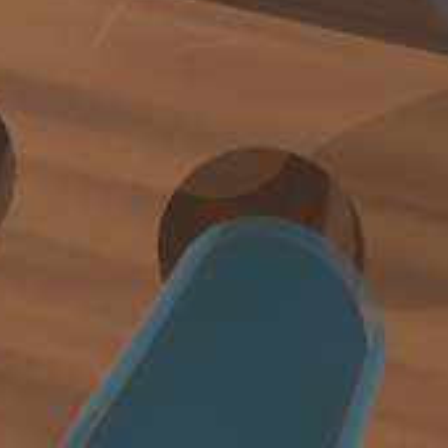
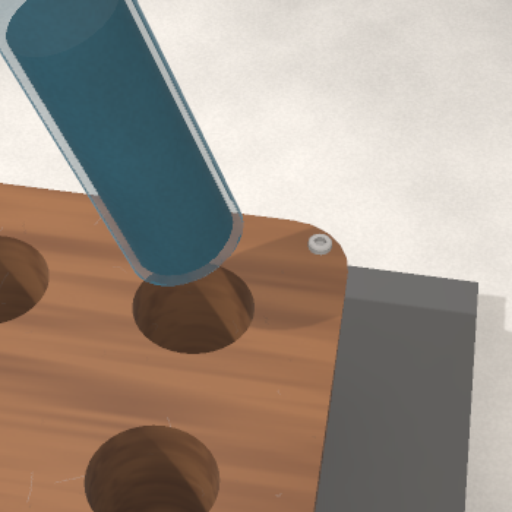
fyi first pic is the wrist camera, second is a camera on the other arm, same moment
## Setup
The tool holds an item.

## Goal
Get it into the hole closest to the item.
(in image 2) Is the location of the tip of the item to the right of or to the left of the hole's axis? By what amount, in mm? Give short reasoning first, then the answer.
Tip at (188, 242), hole at (193, 306)
Gap along the axis ≈ 15.0 mm
Pushed straight in, it lands at (188, 304)
Its miss has a component of 4.6 px left
Scale that way ≈ 5.96 px/mm
Offset = 4.6 / 5.96 = 0.8 mm
Answer: 0.8 mm left
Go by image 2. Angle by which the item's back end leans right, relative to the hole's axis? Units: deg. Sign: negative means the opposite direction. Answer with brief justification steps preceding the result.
Tip at (188, 242)
30 mm back along its center line: (110, 102)
If it were straight, that would be at (185, 93)
The difference has a component of 75.7 px left
At about 7.12 px/mm, that's 75.7 / 7.12 = 10.6 mm
Its back end leans asin(10.6 / 30) = 21° that way, so its tip points right
Answer: -21
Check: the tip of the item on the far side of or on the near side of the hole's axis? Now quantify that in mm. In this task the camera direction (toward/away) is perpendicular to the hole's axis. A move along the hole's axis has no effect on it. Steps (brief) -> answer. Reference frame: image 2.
Image 2: tip at (188, 242), hole at (193, 306)
Image 1: tip at (277, 320), hole at (260, 250)
Let g be the gap along the axis, d the offset away from image 2's camera, and s the offset to the right in image 2
s ≈ -0.8 mm
In image 2 it looks 10.1 mm out along the axis: 0.66 g + 0.75 d = 10.1
In image 1 it looks 5.8 mm out along the axis: 0.43 g - 0.85 d + 0.3 s = 5.8
Solving: g = 14.8 mm, d = 0.4 mm
Answer: 0.4 mm to the far side
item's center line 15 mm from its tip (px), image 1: (239, 400)
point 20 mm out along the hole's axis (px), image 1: (295, 354)
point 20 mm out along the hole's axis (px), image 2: (192, 221)
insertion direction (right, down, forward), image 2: [-0.02, 0.60, 0.80]
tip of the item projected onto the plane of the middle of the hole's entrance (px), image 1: (253, 246)
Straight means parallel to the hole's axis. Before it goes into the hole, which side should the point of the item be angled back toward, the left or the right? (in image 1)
It should be angled back toward the left.
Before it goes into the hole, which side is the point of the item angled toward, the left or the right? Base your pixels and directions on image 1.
It's angled toward the right.
